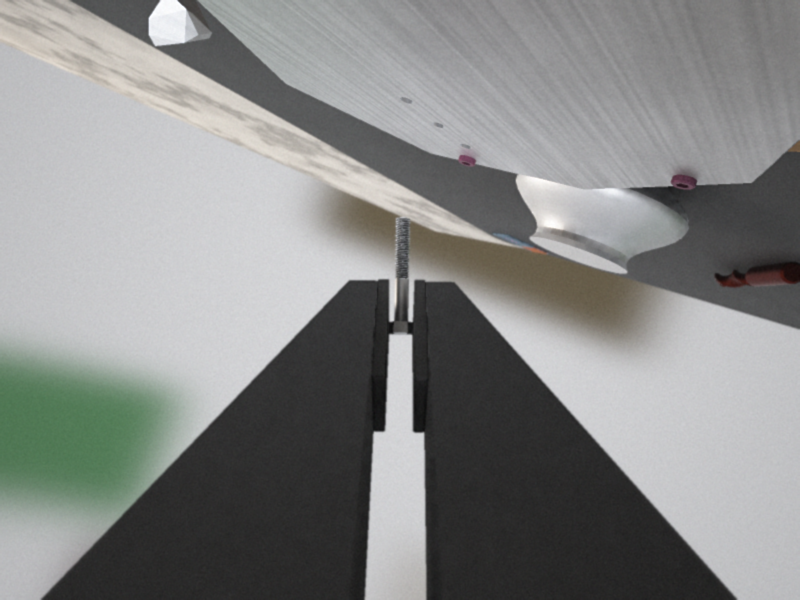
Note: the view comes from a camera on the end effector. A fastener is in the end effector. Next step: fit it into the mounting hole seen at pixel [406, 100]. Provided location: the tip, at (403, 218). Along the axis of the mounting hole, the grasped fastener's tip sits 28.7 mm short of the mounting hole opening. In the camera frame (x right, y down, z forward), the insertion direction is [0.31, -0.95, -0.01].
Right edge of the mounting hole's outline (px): (413, 102)
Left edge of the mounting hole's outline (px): (400, 98)
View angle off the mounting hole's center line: 71°
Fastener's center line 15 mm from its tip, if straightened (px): (380, 289)
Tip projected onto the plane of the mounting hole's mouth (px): (446, 83)
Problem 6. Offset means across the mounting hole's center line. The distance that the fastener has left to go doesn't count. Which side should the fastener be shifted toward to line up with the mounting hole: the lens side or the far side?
the far side
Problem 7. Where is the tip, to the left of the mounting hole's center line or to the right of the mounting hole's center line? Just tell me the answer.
Right
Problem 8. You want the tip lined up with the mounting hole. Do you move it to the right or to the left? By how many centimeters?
0.72 cm left
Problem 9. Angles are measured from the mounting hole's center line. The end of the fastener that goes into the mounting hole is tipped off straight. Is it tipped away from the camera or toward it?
away
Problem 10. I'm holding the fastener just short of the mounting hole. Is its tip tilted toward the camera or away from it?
Away from the camera.
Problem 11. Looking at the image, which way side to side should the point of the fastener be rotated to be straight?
Right
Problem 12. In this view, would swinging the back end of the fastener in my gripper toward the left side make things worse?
No
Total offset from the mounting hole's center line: 1.89 cm
